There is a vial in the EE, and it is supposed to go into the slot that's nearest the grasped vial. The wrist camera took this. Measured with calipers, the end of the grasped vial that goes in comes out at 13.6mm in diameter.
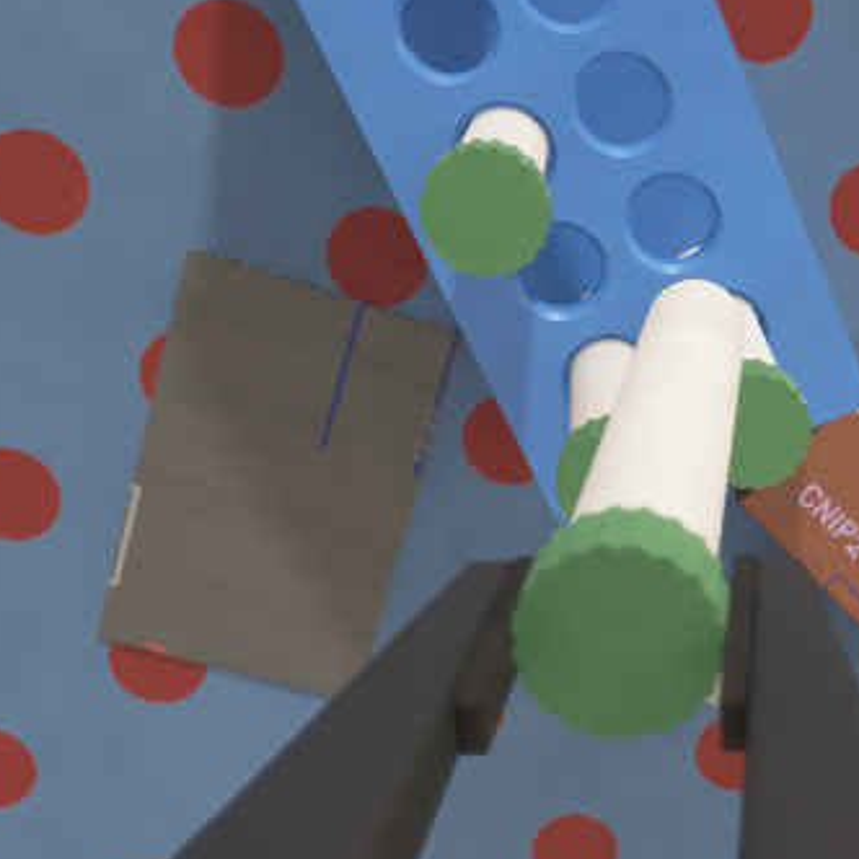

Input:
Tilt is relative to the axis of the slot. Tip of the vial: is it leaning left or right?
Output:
Right.
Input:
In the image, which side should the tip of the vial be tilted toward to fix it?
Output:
Left
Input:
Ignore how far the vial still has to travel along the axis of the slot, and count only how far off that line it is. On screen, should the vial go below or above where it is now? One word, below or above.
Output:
above
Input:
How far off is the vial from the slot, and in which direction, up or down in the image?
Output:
4.8 mm down
